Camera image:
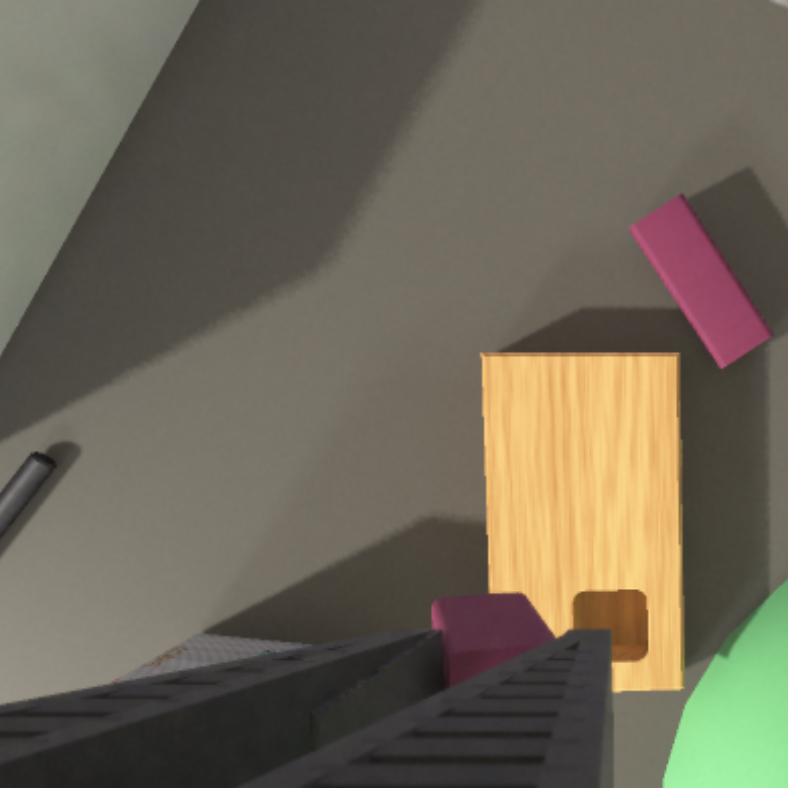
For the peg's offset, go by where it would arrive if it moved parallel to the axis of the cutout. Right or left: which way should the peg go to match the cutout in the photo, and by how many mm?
Right, 12.1 mm

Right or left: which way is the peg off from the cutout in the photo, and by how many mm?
Left, 12.1 mm

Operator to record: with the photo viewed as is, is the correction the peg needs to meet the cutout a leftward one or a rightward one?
Rightward

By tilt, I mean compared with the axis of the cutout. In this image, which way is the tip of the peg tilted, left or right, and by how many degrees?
Left, 14 degrees

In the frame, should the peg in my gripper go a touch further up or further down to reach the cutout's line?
down

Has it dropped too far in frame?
No

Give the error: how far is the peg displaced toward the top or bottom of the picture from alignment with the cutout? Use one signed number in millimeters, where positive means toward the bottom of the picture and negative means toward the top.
-14.2 mm
